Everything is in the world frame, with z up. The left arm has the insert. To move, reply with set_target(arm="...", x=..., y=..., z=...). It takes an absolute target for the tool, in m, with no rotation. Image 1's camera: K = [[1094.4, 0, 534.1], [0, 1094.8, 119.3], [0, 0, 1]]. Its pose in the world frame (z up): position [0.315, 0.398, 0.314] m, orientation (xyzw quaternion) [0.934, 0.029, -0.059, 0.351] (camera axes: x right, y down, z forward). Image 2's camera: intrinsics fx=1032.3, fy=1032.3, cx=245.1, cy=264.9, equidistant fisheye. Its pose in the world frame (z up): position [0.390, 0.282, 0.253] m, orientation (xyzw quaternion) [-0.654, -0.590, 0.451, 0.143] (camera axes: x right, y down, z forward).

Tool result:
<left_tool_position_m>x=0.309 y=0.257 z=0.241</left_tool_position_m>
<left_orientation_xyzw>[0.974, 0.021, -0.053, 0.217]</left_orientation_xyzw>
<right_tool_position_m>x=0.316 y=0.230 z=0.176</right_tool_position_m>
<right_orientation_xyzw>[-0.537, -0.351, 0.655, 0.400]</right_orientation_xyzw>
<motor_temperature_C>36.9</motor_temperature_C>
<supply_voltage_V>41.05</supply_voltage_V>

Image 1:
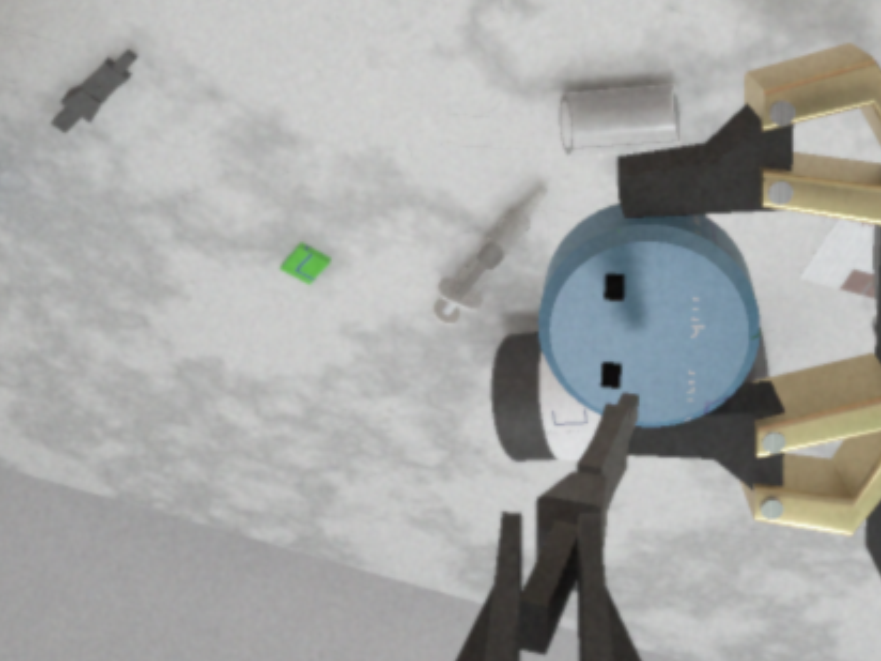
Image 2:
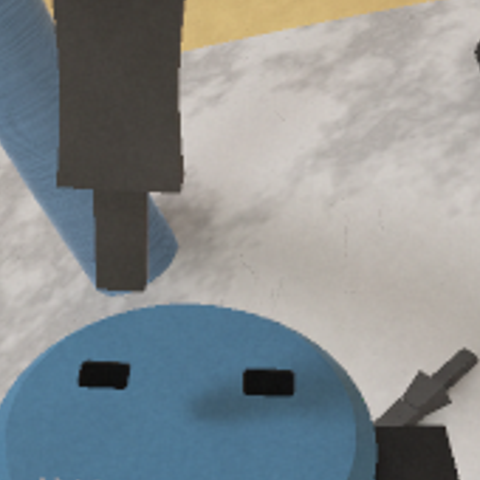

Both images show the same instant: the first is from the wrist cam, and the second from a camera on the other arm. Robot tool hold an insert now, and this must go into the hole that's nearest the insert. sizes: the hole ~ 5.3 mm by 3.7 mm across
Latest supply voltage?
41.05 V
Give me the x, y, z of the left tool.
x=0.309 y=0.257 z=0.241
